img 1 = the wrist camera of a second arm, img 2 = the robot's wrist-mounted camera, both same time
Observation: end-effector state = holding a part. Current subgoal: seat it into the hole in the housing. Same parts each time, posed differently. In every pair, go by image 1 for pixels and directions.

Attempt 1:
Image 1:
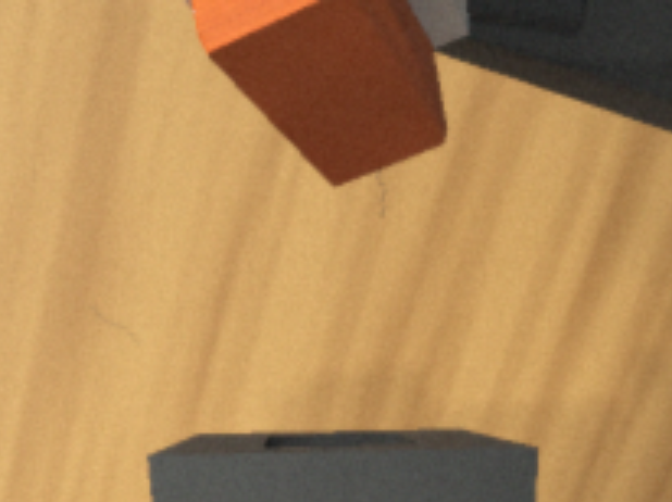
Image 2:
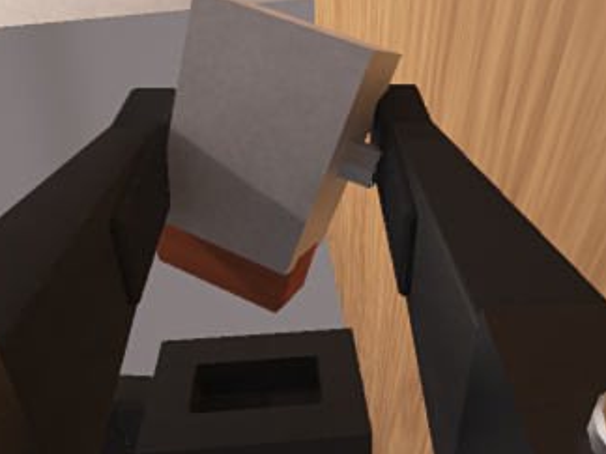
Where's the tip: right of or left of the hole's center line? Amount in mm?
right, 1 mm
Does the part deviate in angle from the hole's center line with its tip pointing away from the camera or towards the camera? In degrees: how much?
towards, 19°
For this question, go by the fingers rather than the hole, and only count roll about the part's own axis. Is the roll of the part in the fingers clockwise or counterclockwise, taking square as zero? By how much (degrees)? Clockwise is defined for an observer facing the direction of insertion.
clockwise, 20°
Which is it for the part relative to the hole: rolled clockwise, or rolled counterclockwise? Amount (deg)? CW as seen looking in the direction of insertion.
clockwise, 24°
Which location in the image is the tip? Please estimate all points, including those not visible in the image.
(338, 103)

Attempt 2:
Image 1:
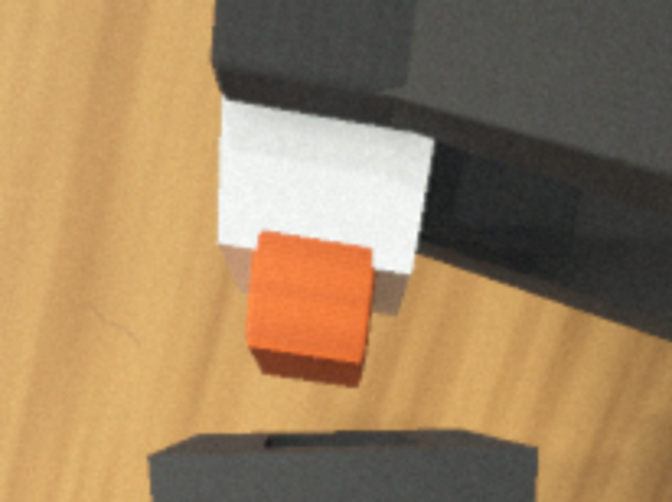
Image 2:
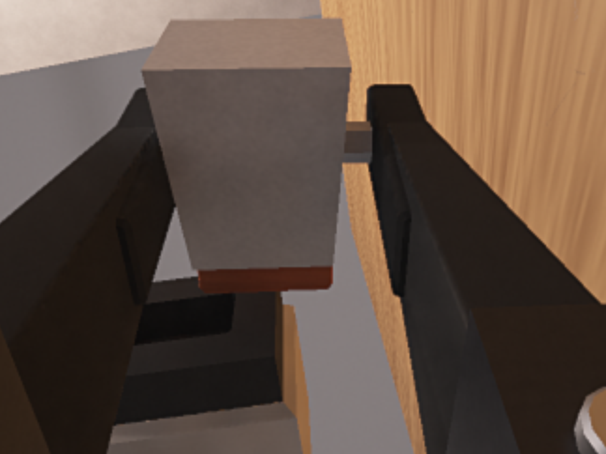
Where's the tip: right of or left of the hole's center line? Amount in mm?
left, 2 mm
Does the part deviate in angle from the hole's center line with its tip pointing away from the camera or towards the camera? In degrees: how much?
towards, 6°
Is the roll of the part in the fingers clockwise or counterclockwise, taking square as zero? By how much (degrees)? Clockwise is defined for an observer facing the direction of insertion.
0°
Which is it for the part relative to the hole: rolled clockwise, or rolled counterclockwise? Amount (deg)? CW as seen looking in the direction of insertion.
clockwise, 2°
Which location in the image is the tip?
(308, 369)

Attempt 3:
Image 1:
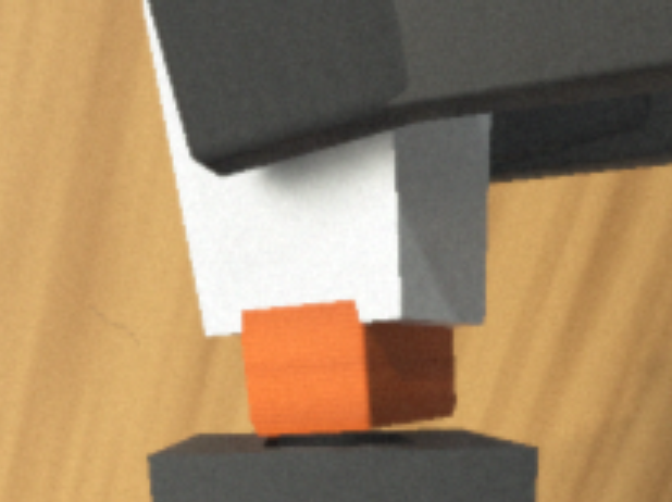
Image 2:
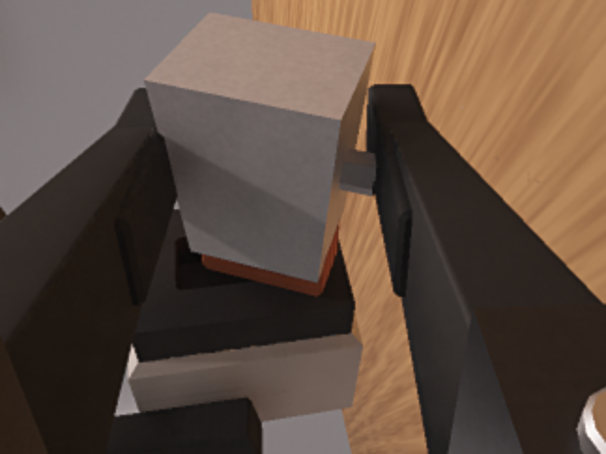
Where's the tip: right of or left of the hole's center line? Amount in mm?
right, 2 mm
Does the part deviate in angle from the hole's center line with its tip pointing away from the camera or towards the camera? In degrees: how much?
0°
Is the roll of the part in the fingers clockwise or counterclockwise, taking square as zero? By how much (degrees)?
clockwise, 18°
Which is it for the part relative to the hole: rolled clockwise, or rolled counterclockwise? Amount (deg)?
clockwise, 26°
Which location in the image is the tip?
(362, 425)

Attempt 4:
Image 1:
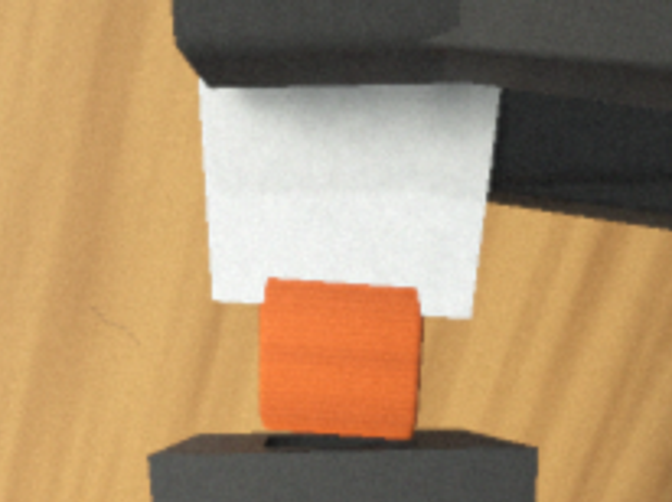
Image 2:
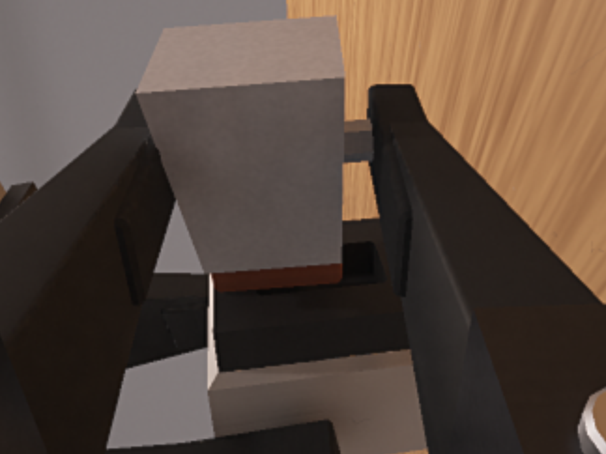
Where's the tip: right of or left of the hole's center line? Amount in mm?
right, 1 mm
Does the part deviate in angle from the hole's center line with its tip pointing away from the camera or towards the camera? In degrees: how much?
away, 4°
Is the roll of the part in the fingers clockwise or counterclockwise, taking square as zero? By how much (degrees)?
0°
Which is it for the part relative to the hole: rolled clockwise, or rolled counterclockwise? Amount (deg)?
clockwise, 6°
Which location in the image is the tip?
(348, 419)

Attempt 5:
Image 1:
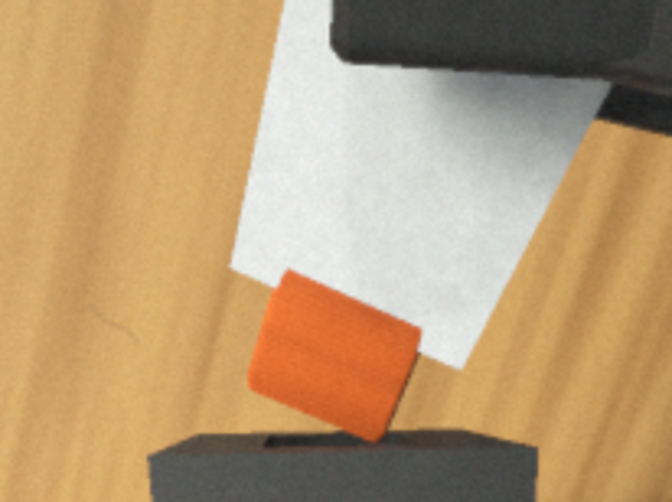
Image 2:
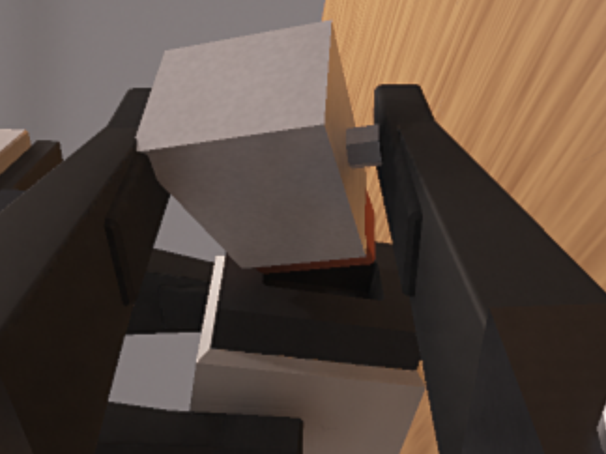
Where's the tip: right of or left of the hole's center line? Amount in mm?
0 mm
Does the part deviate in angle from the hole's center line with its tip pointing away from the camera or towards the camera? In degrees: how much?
away, 28°
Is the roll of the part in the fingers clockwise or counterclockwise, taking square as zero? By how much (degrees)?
clockwise, 5°
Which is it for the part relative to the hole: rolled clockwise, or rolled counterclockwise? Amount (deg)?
clockwise, 6°
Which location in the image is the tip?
(334, 357)

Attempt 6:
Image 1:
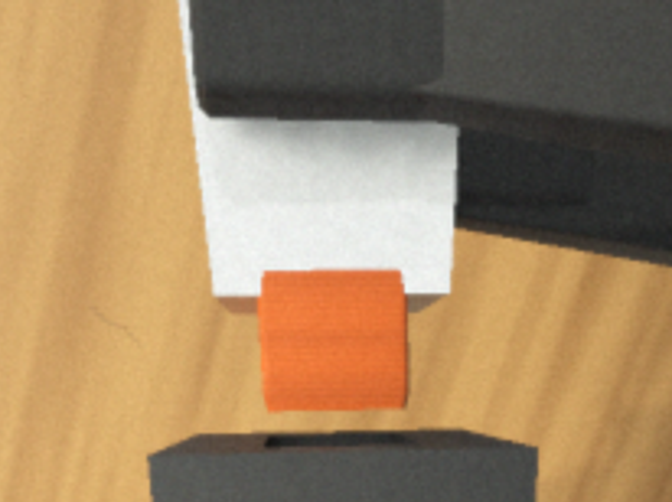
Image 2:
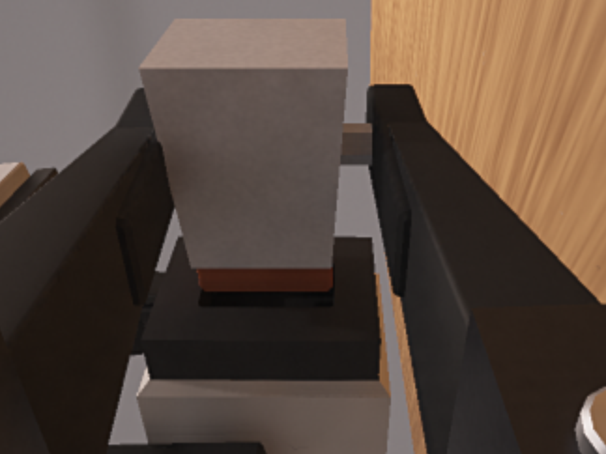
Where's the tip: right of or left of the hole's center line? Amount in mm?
0 mm
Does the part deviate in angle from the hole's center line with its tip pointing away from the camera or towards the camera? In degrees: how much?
0°
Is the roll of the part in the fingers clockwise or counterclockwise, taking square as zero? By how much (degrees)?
clockwise, 3°
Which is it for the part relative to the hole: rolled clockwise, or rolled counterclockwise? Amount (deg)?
0°
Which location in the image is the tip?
(333, 407)
